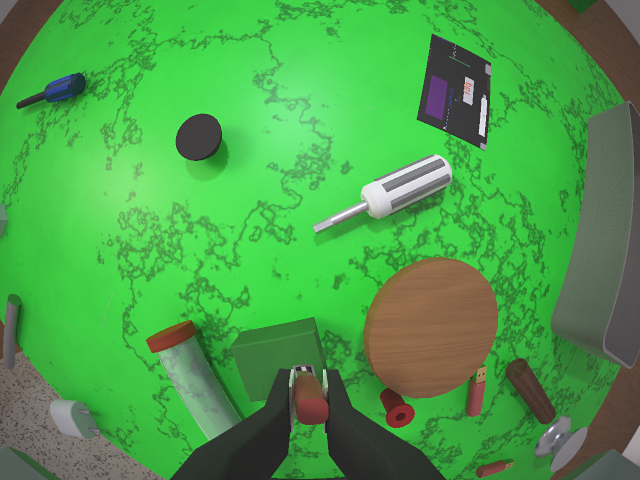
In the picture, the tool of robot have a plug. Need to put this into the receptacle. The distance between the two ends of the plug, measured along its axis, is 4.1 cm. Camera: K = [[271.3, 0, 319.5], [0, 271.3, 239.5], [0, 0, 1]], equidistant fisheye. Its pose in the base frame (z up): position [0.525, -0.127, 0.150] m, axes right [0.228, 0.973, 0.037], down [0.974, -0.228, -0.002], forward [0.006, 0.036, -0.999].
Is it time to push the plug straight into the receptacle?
Not yet. Tilt the plug's tail end 4° left and 12° farther from the camera, pivoting on its leading end. Turn it 14° counterclockwise, as seen from its tail end. Then push it straight in.

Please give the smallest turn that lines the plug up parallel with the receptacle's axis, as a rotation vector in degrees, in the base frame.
[8, 10, 0]

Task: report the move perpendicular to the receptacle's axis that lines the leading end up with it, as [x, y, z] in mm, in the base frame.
[0.2, 0.0, 0.0]

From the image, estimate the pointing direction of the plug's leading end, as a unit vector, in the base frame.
[0.18, -0.13, -0.97]
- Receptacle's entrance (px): (304, 373)
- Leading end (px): (304, 378)
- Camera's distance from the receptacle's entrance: 14.2 cm
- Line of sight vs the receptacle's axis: 28°
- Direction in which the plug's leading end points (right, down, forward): [-0.12, 0.21, 0.97]
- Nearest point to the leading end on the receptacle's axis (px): (304, 378)
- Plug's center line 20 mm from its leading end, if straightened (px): (303, 400)
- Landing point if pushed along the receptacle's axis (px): (304, 372)
